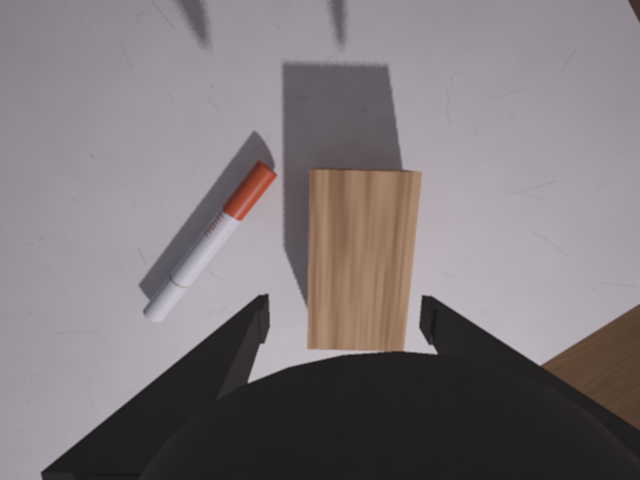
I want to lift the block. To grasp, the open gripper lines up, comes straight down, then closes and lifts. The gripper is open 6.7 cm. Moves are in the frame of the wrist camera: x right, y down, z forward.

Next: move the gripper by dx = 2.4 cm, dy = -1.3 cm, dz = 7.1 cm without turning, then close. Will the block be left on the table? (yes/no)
yes

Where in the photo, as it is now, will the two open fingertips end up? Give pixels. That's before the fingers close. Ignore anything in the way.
[322, 267] and [422, 268]
